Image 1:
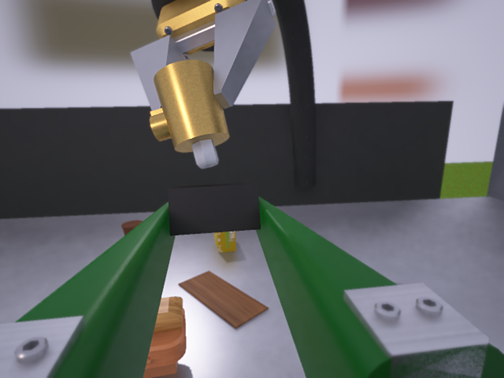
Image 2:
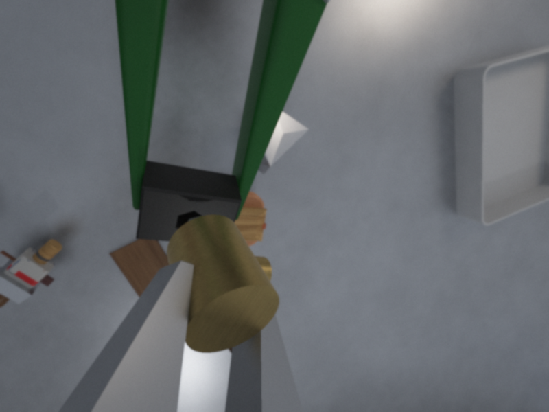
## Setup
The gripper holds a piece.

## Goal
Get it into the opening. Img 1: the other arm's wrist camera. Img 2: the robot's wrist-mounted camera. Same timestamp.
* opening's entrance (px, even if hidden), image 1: [211, 188]
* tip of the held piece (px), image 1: [208, 165]
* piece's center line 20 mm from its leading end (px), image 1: [198, 127]
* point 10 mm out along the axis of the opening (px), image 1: [210, 169]
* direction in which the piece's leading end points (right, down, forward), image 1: [0.27, 0.96, -0.06]
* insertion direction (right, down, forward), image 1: [0.07, 0.99, -0.11]
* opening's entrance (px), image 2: [191, 223]
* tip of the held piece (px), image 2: [196, 225]
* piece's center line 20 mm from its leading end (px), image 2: [210, 259]
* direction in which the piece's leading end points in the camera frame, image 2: [-0.42, -0.59, 0.69]
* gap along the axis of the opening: 10 mm
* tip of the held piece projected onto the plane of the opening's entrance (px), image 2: [195, 210]
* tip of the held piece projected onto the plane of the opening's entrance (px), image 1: [210, 186]
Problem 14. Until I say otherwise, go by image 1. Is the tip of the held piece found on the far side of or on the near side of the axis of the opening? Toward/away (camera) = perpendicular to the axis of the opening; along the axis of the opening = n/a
near side
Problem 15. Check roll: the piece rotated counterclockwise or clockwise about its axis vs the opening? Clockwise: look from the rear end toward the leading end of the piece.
clockwise
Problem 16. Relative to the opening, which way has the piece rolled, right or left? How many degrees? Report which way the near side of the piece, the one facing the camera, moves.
12° left
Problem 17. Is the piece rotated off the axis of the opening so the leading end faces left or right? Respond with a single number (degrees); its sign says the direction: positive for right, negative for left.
12
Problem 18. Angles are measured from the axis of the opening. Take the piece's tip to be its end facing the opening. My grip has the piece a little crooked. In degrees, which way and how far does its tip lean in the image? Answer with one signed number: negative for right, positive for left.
-12°
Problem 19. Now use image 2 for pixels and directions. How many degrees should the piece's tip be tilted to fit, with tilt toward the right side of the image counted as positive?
12°
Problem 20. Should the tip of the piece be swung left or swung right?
It should be swung right.
